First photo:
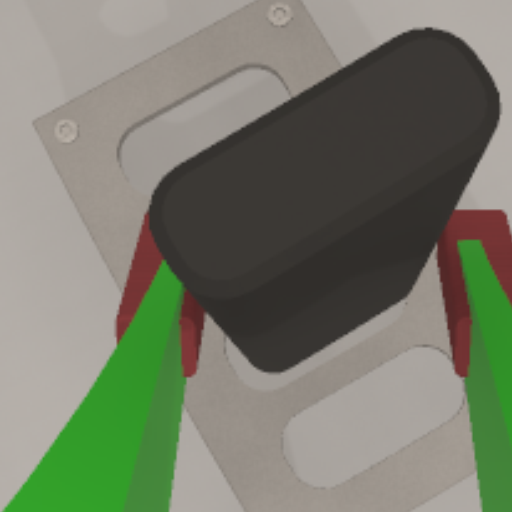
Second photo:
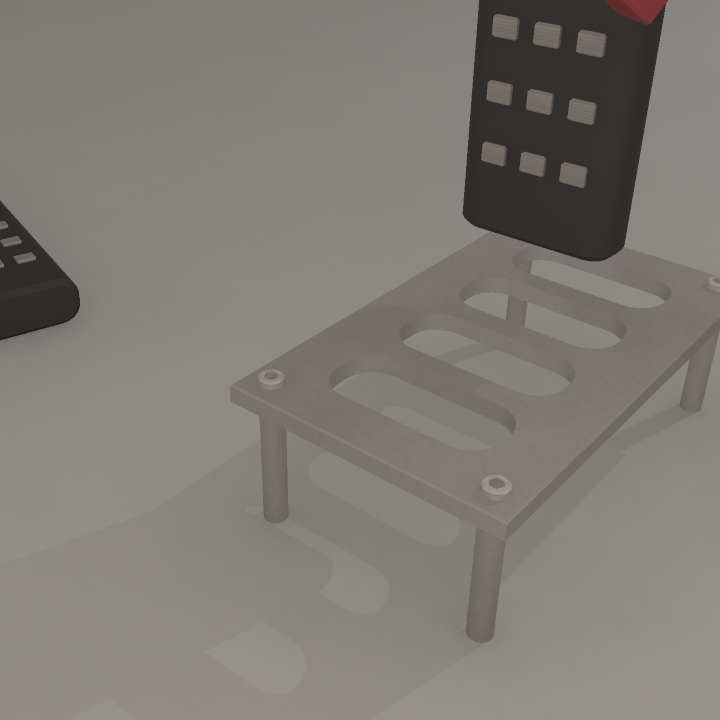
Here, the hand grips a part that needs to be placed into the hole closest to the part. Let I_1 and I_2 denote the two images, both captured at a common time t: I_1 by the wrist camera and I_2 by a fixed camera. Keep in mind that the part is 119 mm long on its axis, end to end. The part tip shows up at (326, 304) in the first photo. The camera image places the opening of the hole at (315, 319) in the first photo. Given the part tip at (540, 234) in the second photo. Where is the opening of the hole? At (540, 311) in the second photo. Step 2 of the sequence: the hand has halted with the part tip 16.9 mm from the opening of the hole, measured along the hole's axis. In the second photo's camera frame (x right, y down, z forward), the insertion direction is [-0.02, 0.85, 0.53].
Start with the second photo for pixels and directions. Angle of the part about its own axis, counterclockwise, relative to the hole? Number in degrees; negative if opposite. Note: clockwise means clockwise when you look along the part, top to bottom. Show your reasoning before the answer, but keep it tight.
Across its bottom, its midline runs from (475, 214) to (611, 256)
Matched to the hole, that would run from (476, 214) to (610, 256)
So it's rolled about 1° counterclockwise
Answer: +1

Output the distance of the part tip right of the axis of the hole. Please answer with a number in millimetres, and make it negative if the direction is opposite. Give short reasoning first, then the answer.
Bottom at (540, 234), hole at (540, 311)
Gap along the axis ≈ 16.9 mm
Pushed straight in, it lands at (531, 307)
Its miss has a component of 9.5 px left
Scale that way ≈ 4.8 px/mm
Offset = 9.5 / 4.8 = 2.0 mm
Answer: -2.0

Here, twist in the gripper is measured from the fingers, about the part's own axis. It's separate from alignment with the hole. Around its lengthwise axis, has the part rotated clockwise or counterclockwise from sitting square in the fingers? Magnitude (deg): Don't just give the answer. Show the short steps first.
Across its bottom, its midline runs from (475, 214) to (611, 256)
Square in the fingers, that would run from (504, 205) to (581, 267)
So it's rolled about 32° counterclockwise
Answer: 32° counterclockwise
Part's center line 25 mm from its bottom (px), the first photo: (326, 287)
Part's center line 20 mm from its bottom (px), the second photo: (552, 139)
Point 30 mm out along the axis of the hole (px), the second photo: (557, 176)
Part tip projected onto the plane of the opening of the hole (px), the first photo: (326, 314)

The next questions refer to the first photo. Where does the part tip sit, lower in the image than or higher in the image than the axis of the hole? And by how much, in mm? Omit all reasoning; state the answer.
1.1 mm higher

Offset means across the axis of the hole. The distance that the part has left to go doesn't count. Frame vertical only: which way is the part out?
Toward the top
